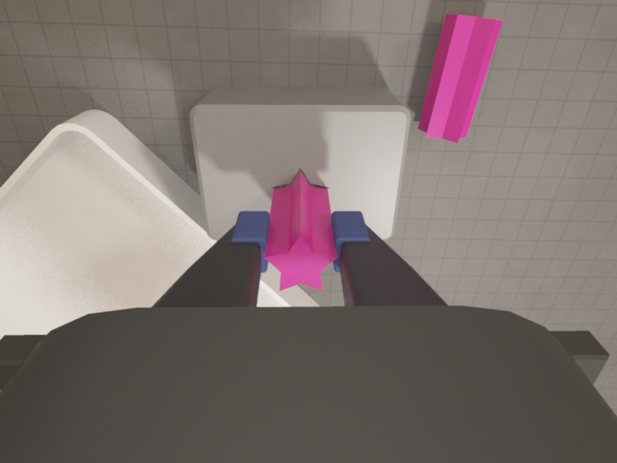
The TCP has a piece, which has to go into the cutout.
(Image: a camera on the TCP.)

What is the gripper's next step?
It's lined up and straight, so guide it straight in.
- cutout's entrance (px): (300, 196)
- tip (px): (300, 197)
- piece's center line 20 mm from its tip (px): (300, 226)
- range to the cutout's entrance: 13.6 cm
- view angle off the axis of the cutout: 26°
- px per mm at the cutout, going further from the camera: 2.6
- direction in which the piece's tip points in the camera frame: [-0.02, -0.51, 0.86]
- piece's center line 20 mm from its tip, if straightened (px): (300, 226)
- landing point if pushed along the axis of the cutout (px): (300, 195)
